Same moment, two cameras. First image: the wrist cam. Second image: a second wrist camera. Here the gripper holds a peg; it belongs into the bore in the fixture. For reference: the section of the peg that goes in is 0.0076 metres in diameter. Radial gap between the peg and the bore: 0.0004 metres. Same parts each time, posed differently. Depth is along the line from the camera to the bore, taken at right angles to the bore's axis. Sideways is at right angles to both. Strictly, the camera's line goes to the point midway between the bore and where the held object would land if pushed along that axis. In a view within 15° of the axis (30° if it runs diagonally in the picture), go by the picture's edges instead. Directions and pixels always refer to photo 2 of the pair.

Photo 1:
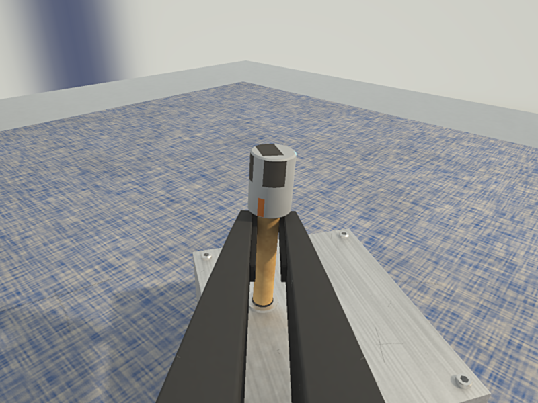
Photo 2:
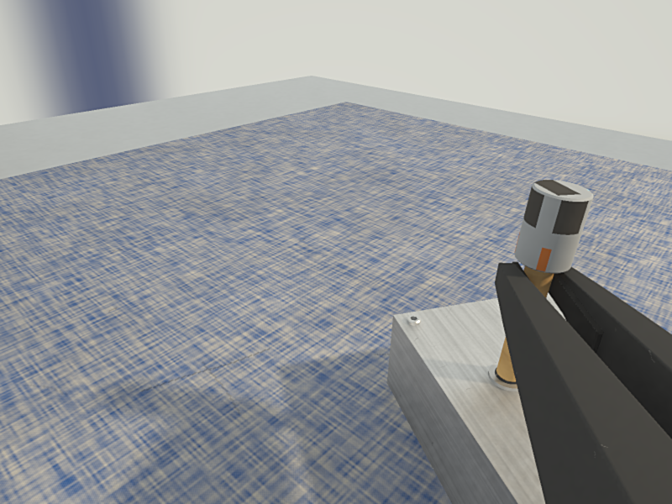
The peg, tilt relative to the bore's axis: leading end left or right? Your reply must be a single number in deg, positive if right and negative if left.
-2
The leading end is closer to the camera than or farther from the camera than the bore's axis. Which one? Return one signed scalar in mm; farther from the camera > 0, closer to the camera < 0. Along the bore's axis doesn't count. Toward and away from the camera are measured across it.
-0.1
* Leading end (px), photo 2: (508, 374)
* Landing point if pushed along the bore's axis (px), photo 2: (508, 374)

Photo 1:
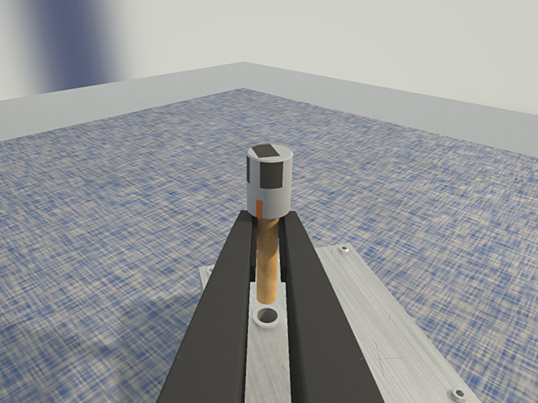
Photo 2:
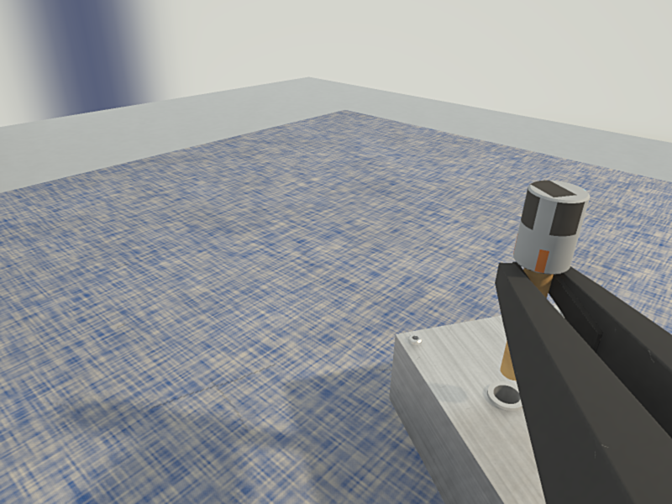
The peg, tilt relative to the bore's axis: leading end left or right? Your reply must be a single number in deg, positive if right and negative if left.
0
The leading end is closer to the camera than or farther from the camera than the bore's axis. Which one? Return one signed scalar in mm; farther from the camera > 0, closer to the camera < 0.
-1.5
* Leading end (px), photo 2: (512, 373)
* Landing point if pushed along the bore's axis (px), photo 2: (506, 397)

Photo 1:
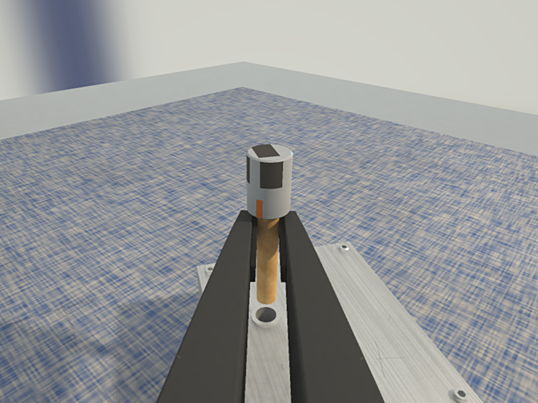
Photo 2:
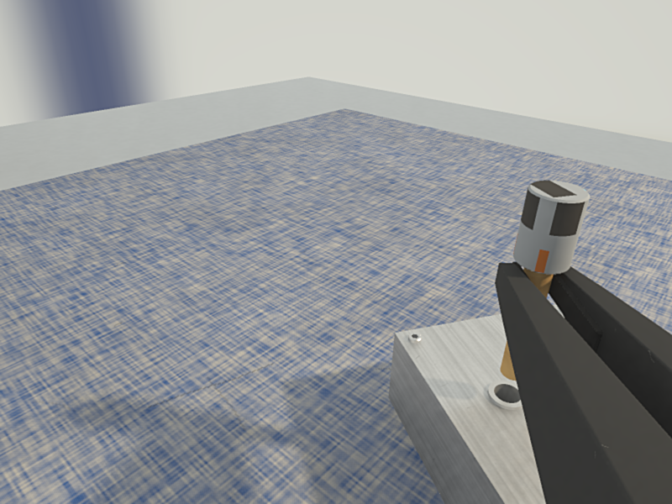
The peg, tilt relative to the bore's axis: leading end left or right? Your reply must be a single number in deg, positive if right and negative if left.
0
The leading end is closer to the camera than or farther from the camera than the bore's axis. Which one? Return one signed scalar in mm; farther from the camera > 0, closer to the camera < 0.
0.0
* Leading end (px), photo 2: (512, 373)
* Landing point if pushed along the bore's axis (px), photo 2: (507, 393)
